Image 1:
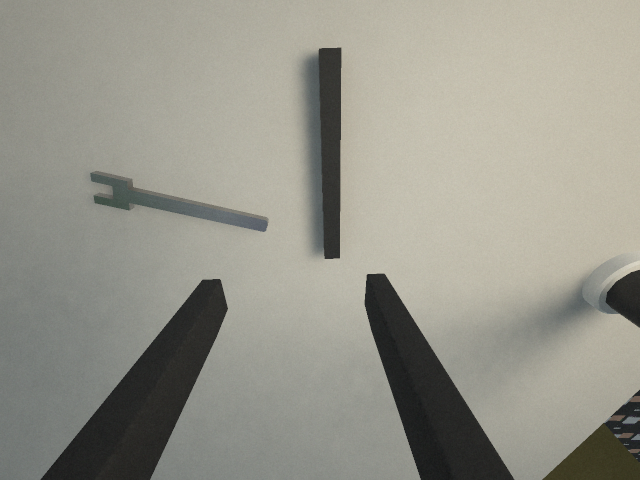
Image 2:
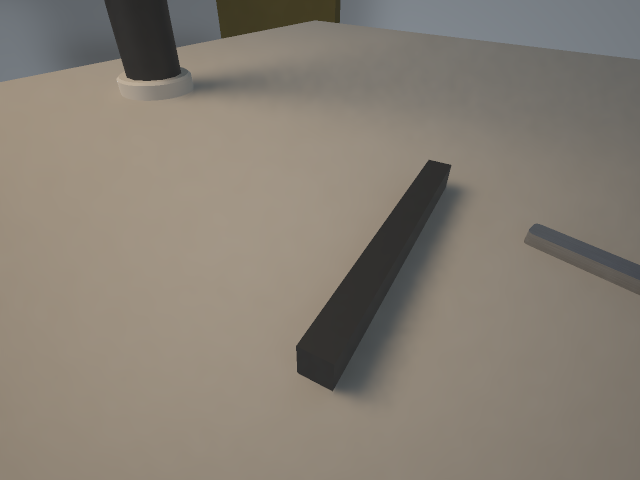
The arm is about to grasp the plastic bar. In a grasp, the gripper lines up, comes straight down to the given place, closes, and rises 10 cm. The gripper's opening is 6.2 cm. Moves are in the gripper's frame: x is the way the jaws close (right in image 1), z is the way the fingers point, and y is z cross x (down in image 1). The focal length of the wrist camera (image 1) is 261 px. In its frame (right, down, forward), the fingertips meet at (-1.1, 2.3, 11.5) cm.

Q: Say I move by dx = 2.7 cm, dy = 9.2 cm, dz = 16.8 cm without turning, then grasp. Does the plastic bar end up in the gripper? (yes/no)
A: yes

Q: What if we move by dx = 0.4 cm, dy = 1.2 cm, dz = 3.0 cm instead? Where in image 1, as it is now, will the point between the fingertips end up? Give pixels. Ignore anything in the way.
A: (307, 274)

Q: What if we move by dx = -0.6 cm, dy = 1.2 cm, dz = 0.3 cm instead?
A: (284, 308)

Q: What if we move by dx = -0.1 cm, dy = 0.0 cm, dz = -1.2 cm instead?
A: (291, 310)

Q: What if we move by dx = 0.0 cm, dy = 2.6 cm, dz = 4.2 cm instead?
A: (301, 281)
